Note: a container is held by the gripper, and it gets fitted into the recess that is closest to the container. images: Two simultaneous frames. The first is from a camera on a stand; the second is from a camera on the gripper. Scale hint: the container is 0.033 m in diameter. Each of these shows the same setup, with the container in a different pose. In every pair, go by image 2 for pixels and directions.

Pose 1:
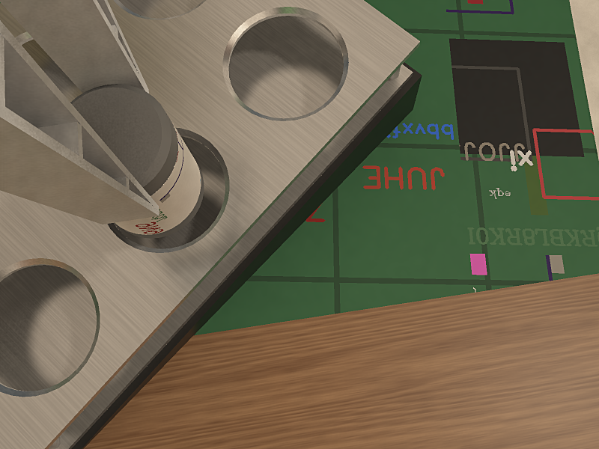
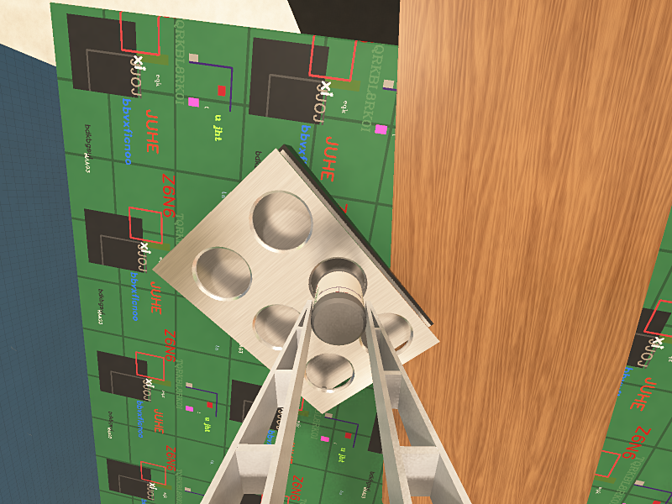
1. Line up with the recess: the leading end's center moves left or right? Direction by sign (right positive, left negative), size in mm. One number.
-0.8

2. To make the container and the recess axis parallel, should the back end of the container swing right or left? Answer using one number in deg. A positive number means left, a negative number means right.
0

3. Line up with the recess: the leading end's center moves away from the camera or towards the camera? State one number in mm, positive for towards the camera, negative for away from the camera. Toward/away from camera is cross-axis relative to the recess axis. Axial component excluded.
2.7
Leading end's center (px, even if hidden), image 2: [339, 287]
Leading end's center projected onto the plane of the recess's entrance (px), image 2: [339, 287]

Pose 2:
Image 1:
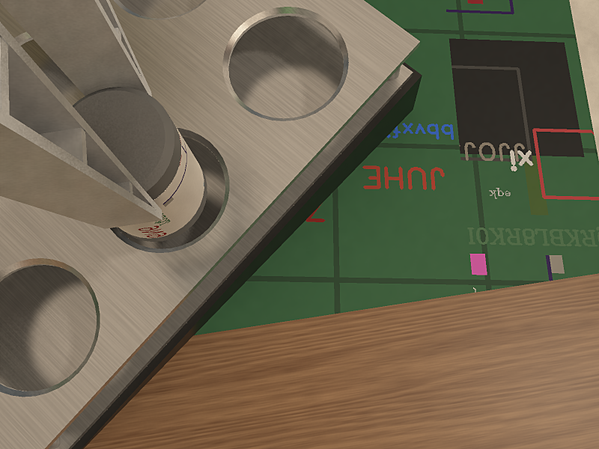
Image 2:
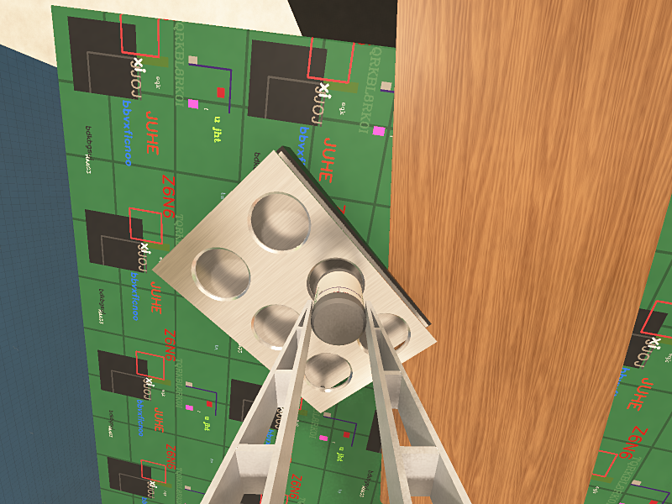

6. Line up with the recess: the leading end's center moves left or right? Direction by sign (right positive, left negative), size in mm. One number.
-2.5

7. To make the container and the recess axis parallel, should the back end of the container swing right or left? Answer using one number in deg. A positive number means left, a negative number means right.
0

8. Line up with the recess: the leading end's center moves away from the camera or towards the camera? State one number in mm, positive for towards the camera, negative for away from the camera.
1.4
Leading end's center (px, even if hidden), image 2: [338, 287]
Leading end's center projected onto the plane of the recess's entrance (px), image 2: [338, 286]

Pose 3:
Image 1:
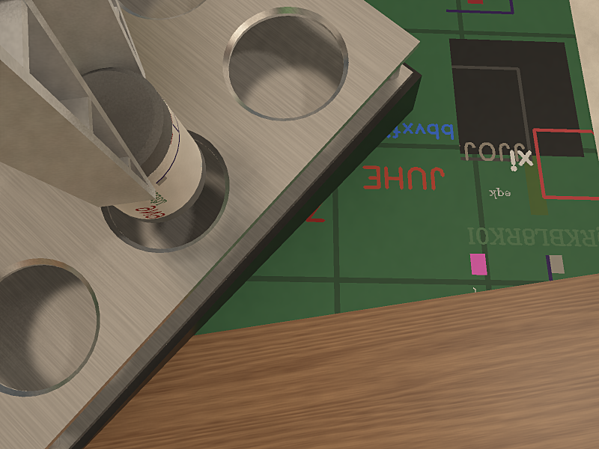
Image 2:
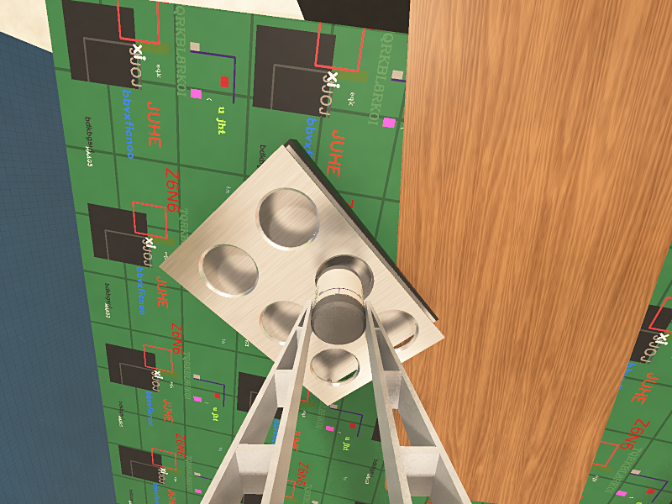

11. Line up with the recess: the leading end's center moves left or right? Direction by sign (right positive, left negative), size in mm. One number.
4.0

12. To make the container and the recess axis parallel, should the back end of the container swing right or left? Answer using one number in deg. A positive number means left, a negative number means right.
0

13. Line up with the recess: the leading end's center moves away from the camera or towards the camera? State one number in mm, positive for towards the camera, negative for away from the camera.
0.8
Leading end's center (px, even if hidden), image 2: [339, 283]
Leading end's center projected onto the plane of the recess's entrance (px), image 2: [339, 282]

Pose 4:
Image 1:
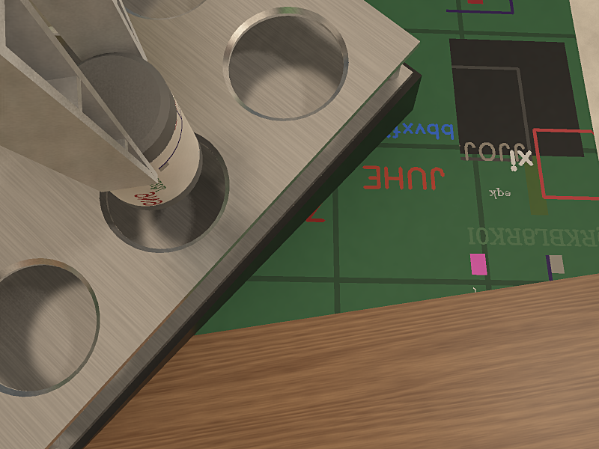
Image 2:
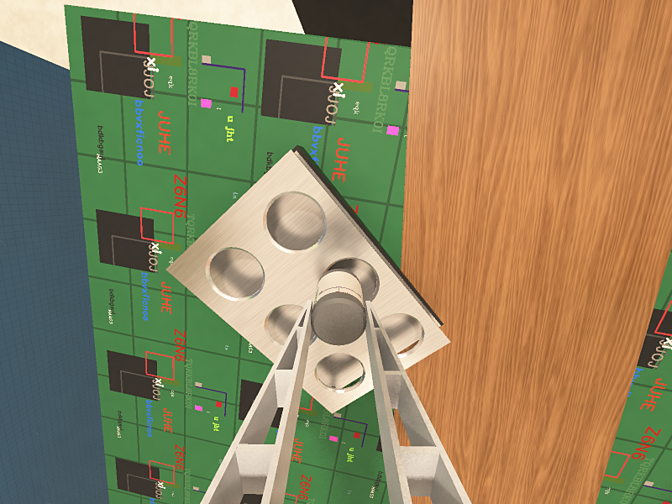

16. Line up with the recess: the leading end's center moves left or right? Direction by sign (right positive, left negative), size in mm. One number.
8.5

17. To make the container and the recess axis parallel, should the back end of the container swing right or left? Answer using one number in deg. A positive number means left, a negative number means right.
0

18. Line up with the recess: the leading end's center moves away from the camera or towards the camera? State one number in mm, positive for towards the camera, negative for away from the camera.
1.6
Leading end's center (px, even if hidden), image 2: [339, 287]
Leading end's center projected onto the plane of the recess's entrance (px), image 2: [339, 287]

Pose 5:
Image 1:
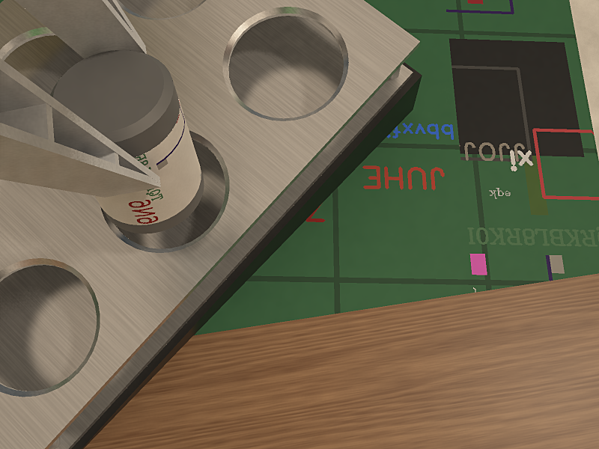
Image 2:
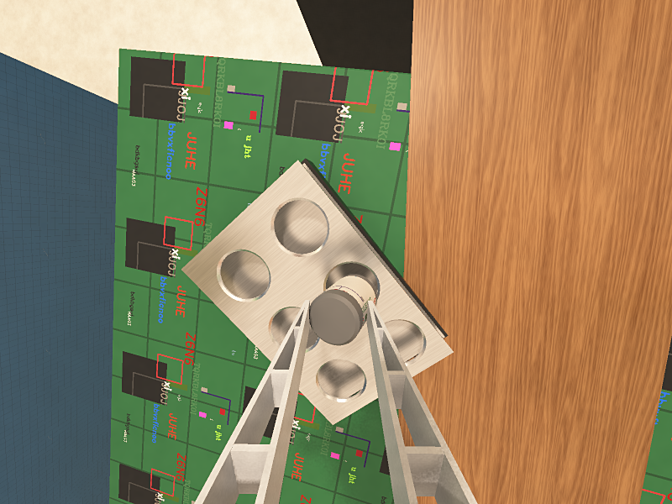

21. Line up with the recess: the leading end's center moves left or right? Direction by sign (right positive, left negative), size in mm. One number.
-3.9

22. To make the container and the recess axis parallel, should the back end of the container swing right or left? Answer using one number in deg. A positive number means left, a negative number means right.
-17

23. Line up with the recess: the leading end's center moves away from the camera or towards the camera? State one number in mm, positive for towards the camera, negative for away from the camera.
1.4
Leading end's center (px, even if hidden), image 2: [356, 294]
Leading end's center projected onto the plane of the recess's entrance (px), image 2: [356, 290]

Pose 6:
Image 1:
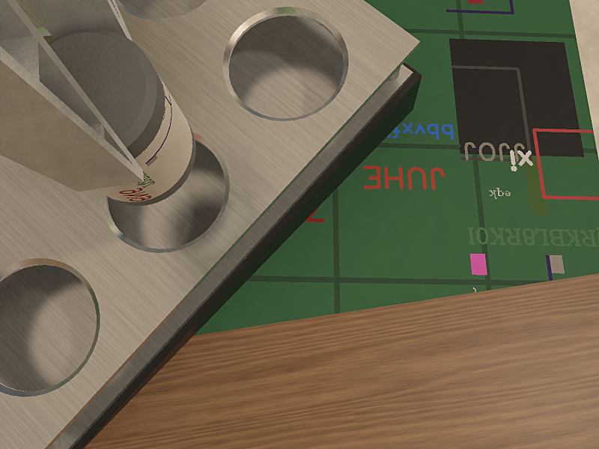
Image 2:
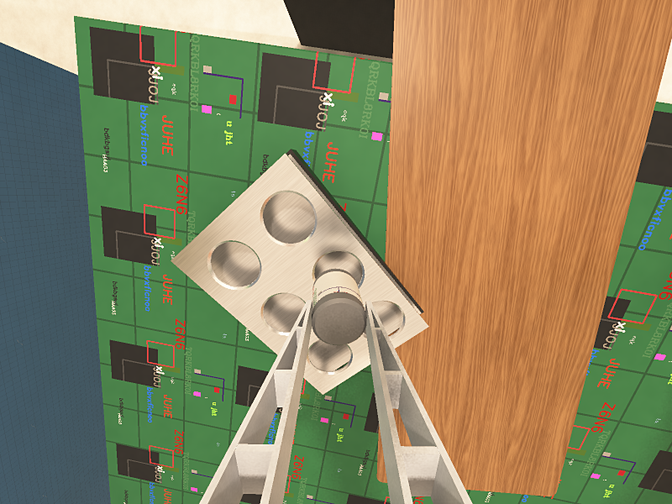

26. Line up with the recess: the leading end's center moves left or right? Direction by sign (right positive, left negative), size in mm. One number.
3.1

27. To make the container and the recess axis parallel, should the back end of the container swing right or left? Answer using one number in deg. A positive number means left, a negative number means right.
3

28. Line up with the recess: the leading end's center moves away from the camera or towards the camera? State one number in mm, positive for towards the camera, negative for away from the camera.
-0.3
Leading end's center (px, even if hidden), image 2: [334, 287]
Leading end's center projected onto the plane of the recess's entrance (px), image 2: [334, 274]
